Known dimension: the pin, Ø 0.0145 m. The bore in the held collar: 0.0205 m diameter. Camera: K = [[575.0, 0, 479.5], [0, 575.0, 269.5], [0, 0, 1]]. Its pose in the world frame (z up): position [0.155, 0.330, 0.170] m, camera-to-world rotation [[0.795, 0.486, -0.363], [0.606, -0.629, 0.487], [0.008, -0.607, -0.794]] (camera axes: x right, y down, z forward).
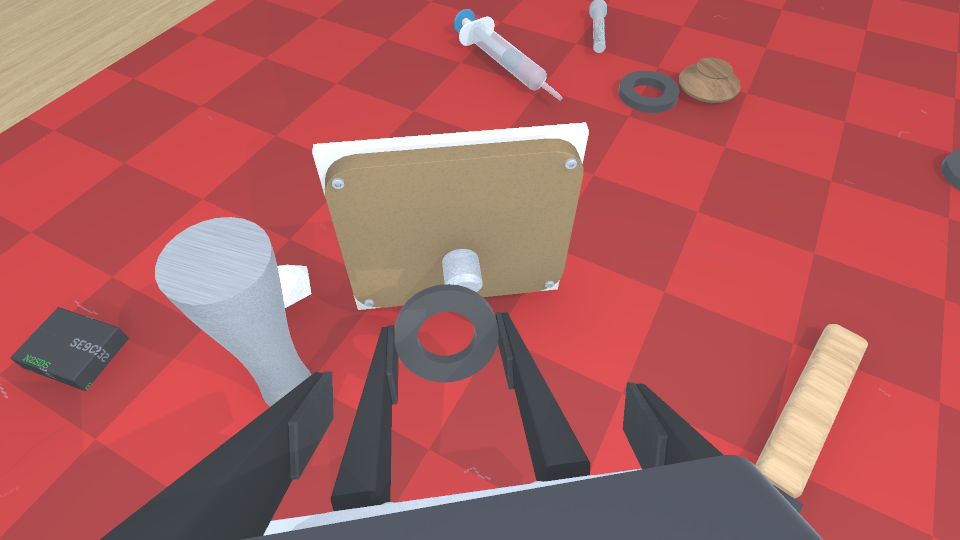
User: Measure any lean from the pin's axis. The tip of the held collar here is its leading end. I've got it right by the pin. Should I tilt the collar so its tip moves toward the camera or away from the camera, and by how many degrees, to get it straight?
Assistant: Tip toward the camera, 30.1°

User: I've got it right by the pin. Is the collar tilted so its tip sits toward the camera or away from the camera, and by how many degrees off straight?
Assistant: Tip away from the camera, 30.1°

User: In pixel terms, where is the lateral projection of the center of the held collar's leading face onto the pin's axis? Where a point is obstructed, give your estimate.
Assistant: (470, 331)

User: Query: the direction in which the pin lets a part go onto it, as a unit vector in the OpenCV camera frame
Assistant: [-0.13, -0.79, 0.60]

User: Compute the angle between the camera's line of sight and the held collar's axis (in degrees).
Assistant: 28.4°

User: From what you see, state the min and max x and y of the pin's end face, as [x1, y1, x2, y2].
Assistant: [450, 281, 478, 297]

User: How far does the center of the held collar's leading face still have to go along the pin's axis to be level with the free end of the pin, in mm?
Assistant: 19 mm

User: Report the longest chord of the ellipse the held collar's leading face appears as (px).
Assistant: 102 px

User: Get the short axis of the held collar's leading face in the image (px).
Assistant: 89 px

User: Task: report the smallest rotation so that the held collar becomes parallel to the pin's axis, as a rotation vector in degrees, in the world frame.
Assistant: [21, 21, 0]

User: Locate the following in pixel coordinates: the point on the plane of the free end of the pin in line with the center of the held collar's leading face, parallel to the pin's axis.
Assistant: (441, 288)

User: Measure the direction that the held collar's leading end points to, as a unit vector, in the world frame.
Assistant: [-0.61, 0.61, -0.50]

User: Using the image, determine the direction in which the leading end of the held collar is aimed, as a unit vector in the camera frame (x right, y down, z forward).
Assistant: [-0.12, -0.38, 0.92]

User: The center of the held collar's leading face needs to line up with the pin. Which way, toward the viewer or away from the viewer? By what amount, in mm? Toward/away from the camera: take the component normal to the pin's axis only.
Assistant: Away, 3 mm

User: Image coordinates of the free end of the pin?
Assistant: (464, 289)

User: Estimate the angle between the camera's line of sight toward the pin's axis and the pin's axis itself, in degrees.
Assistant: 54.7°
